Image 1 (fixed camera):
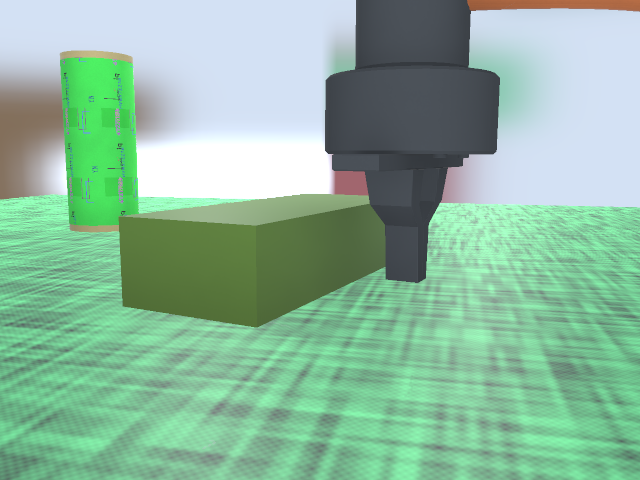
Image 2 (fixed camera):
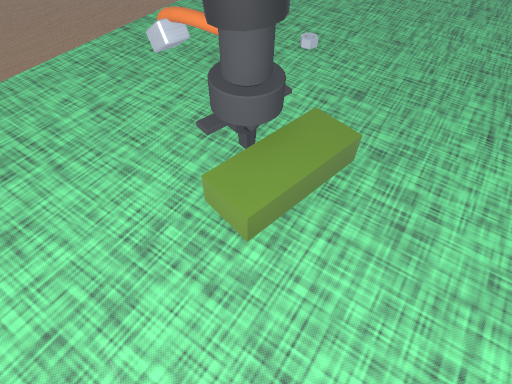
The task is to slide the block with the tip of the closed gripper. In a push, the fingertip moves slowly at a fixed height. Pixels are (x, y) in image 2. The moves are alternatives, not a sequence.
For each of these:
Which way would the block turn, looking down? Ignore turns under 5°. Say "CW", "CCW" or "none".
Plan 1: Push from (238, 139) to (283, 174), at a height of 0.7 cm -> none
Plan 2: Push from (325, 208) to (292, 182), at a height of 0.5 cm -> none
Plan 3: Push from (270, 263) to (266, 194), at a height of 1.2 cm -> CW
